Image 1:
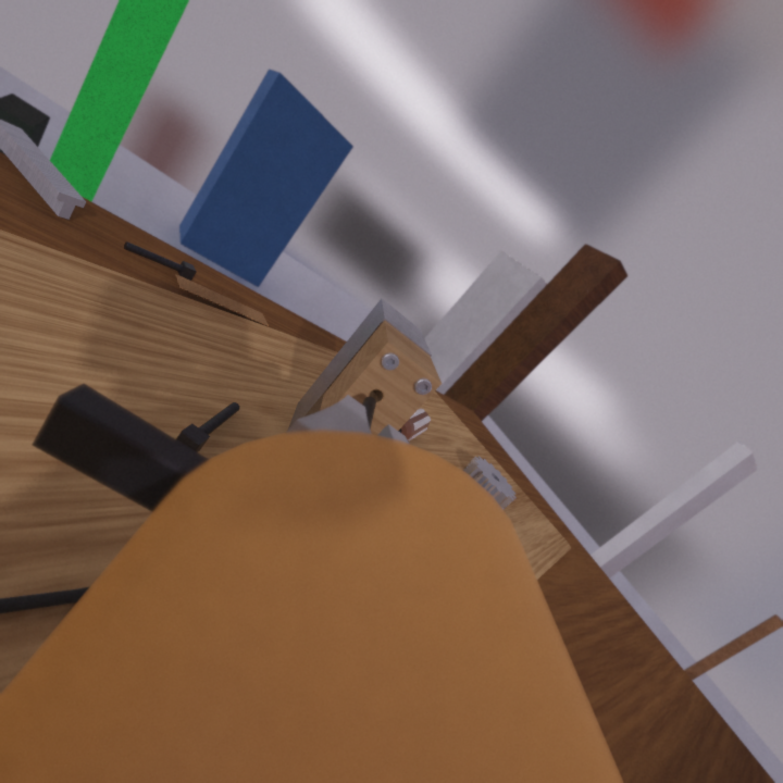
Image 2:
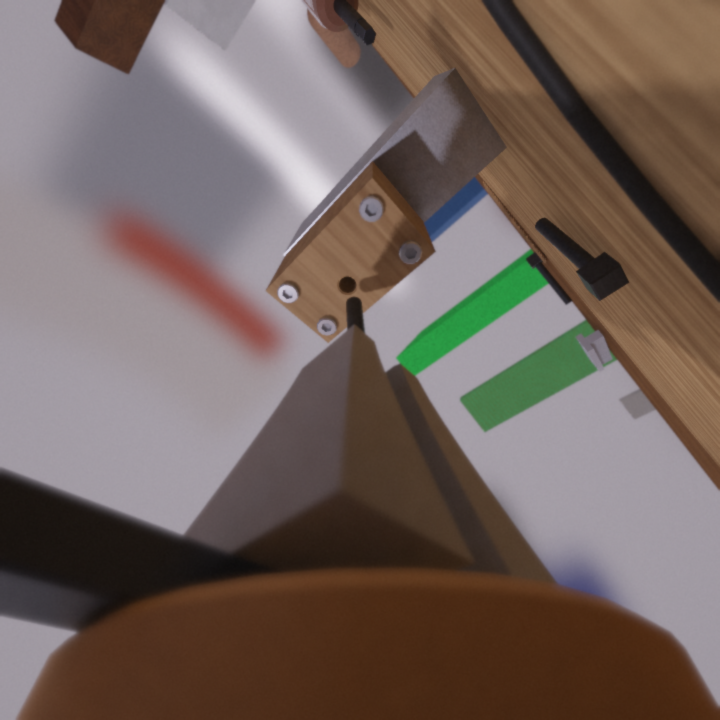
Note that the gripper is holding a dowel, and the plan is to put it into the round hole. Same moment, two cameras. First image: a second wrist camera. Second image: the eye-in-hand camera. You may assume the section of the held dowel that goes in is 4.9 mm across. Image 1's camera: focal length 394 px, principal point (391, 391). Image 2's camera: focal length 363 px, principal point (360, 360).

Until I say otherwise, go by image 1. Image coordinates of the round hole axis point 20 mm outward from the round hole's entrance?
(377, 420)

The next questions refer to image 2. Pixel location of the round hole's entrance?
(347, 285)

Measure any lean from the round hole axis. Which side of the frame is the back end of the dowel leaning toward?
Right

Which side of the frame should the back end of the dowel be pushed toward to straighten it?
Left

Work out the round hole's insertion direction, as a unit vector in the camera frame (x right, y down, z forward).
[0.03, -0.58, 0.81]

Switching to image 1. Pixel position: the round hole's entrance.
(376, 396)

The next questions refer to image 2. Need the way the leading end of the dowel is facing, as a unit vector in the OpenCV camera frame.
[-0.06, -0.66, 0.75]

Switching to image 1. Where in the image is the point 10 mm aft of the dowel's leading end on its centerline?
(367, 412)

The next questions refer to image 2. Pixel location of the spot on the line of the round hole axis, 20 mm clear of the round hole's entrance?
(343, 315)

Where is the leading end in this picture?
(353, 303)

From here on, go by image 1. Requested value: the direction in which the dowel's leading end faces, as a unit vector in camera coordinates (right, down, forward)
[0.04, -0.33, 0.94]

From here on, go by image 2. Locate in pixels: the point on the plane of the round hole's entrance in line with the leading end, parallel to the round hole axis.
(354, 291)

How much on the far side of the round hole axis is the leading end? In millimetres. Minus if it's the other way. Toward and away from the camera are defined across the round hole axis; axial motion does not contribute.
1.6

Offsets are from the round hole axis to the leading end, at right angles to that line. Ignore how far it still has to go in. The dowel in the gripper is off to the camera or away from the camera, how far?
Away from the camera, 1.6 mm.

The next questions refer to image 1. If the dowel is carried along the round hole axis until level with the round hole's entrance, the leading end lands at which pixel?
(369, 392)

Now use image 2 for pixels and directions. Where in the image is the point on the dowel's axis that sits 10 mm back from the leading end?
(355, 322)

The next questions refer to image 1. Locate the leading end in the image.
(369, 402)

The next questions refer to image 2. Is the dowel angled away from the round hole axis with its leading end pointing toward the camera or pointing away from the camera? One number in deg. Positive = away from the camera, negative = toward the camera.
-5

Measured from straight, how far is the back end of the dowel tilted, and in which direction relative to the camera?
5°, away from the camera

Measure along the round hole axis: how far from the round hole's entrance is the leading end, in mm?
8.6 mm

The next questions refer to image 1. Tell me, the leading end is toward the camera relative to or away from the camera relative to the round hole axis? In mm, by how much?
toward, 1.7 mm

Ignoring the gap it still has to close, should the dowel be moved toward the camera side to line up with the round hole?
No
